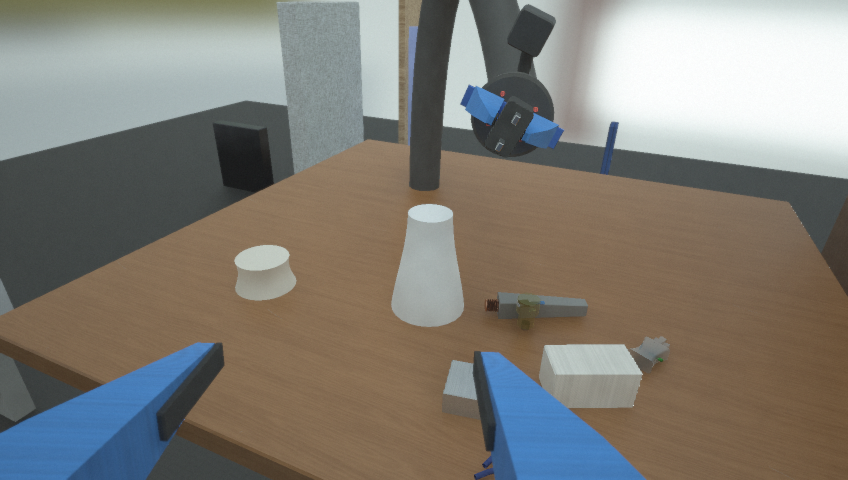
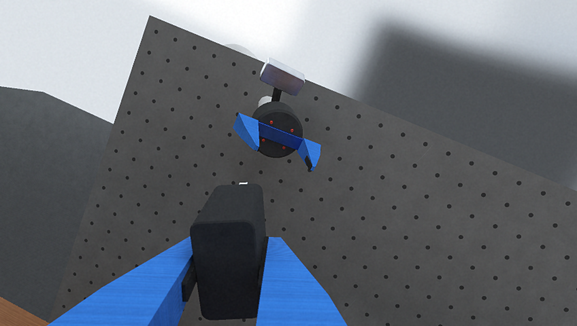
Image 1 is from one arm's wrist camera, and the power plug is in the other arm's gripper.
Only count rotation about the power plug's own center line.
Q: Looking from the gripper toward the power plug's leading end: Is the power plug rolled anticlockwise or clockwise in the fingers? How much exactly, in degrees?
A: Anticlockwise, 5 degrees
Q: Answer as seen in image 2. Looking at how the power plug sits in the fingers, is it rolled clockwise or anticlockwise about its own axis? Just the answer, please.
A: Anticlockwise
